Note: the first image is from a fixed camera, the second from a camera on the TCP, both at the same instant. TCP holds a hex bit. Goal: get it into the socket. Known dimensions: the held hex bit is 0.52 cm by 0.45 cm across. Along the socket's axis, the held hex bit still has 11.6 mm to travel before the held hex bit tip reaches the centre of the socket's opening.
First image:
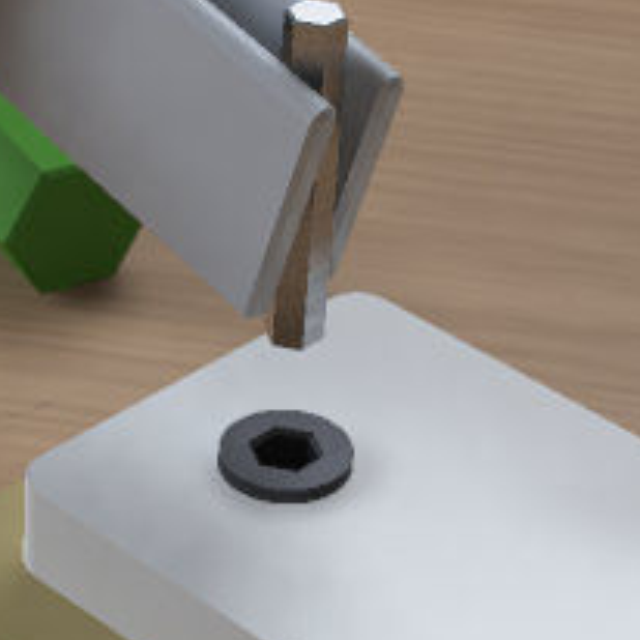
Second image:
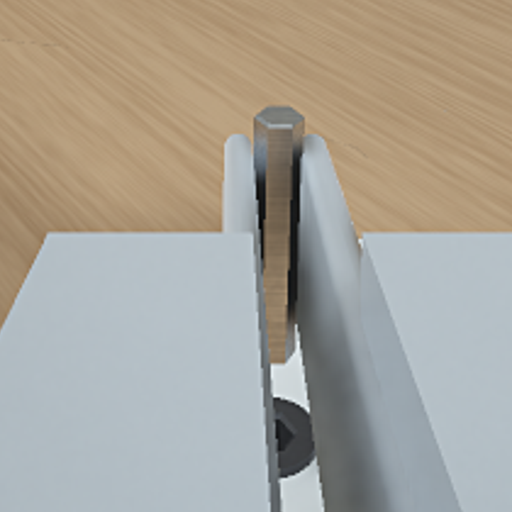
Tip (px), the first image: (293, 336)
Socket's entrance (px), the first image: (286, 448)
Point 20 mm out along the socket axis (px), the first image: (301, 249)
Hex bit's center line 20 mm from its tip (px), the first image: (308, 128)
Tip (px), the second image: (272, 353)
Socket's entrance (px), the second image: (269, 431)
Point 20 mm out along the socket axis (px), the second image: (272, 292)
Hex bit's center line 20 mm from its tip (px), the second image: (276, 202)
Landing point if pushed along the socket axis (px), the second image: (270, 431)
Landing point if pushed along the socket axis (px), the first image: (285, 449)

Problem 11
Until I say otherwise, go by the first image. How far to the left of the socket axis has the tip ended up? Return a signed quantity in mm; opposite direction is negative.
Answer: 0

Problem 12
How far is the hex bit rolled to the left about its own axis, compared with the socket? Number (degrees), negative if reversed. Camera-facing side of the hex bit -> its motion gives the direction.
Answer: 0

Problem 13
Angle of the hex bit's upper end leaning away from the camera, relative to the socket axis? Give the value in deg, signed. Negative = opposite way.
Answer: 0

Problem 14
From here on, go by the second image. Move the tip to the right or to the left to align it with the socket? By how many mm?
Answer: 0 mm
